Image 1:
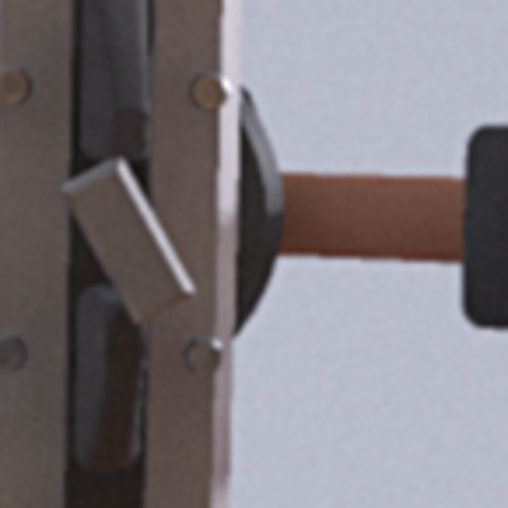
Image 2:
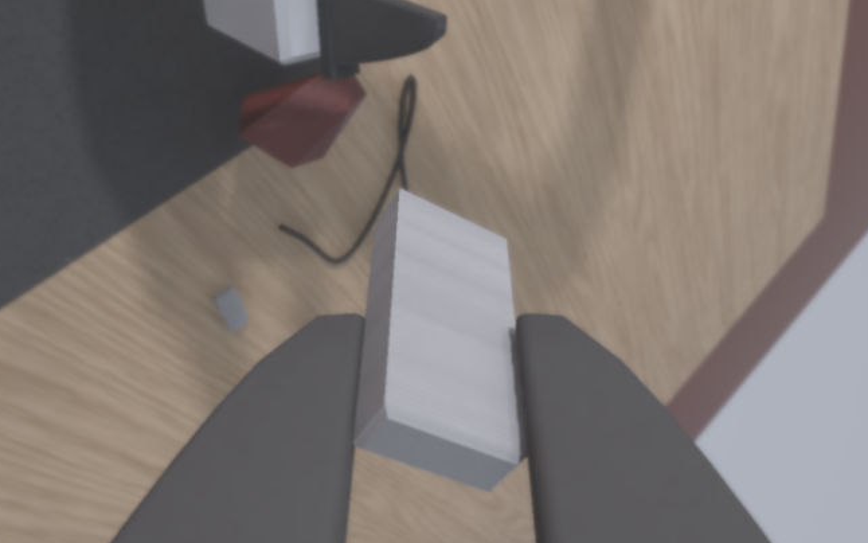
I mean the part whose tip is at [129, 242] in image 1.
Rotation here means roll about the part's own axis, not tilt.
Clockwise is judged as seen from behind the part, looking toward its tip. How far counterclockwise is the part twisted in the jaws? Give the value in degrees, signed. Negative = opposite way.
-30
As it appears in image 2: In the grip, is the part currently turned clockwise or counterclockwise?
clockwise
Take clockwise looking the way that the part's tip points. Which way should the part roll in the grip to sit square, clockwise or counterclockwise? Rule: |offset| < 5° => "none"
counterclockwise
